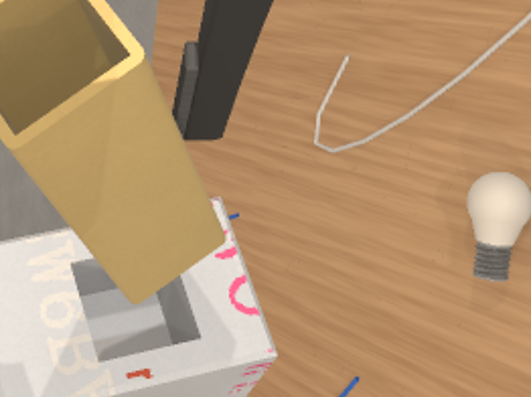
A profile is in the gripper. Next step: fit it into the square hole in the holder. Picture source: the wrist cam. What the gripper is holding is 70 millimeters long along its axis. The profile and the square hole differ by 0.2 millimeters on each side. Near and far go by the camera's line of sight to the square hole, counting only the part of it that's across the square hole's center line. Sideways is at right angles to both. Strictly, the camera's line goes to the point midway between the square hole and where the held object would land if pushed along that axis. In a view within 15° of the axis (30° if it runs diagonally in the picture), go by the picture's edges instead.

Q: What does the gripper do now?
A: Tilt the profile's tail end 17° to the right and 14° away from the viewer, pivoting on its leading end. Turn it 17° clockwise, as seen from its tail end. Move the profile 2.4 mm to the right and 1.7 mm toward the viewer. Then guide it straight in.
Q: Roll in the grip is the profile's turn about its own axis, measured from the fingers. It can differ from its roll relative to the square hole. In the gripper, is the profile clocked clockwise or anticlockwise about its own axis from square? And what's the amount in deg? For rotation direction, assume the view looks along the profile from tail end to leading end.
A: anticlockwise, 32°
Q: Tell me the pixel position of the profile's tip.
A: [149, 229]
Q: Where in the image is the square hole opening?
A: [135, 300]
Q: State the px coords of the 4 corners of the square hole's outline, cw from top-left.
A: [69, 262], [169, 241], [201, 338], [98, 362]
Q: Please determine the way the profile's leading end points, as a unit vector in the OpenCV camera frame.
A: [0.23, 0.40, 0.89]
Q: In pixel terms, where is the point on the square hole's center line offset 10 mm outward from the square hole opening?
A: [143, 280]
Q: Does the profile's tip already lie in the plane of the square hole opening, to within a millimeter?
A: no
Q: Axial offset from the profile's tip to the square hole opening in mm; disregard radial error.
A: 26.9 mm
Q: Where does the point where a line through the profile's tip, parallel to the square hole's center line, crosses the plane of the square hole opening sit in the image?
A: [126, 287]
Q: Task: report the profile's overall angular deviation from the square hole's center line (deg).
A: 22°
